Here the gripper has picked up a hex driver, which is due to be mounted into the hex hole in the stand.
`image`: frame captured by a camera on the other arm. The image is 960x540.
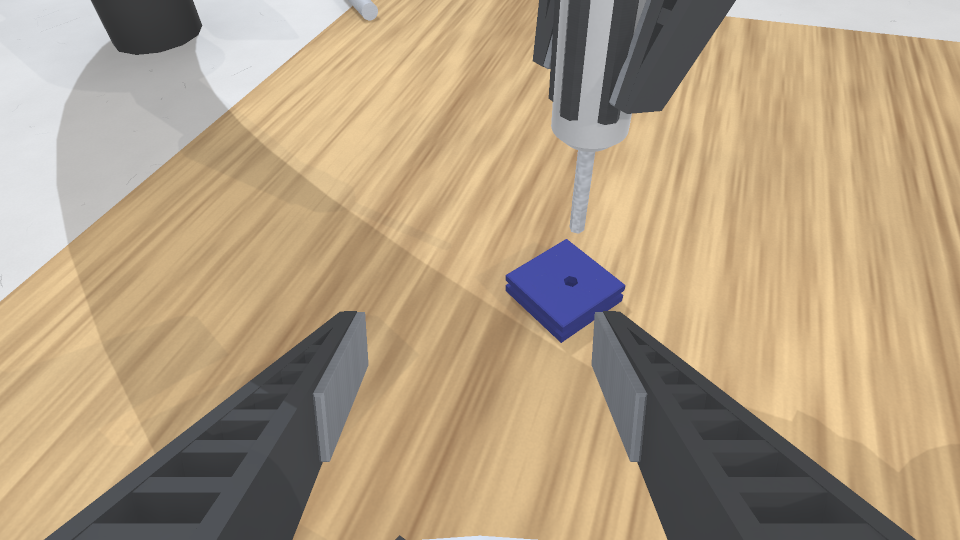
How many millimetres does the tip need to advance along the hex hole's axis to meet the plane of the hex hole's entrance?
22.8 mm
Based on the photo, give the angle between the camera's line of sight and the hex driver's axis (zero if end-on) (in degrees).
47°
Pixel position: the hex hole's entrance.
[570, 281]
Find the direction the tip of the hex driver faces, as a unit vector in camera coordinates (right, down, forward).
[0.03, 0.68, 0.73]
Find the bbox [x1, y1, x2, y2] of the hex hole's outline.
[563, 276, 578, 286]
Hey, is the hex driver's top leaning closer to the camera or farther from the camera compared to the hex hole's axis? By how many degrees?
0°
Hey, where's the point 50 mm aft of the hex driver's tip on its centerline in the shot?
[597, 66]
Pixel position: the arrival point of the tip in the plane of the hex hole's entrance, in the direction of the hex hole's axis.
[570, 281]
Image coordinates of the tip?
[576, 229]
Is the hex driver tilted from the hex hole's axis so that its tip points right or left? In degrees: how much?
0°
